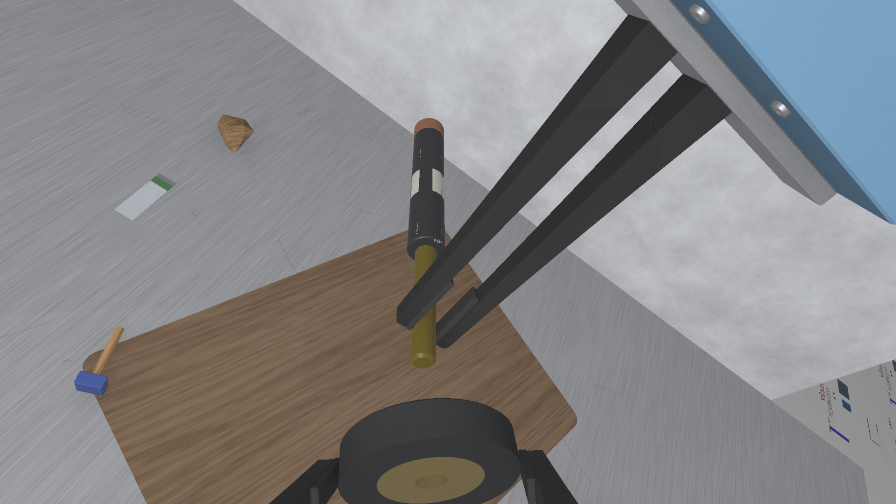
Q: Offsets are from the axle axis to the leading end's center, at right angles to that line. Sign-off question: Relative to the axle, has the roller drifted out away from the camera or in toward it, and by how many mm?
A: Out away from the camera, 3.7 mm
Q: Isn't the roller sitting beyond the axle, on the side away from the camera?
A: Yes
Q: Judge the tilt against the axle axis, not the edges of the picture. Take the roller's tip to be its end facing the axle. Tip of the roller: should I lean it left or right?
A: Right.
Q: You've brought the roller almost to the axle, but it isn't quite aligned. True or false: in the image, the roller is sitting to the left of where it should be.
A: False
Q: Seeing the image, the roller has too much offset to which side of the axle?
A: The right
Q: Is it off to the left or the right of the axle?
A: right
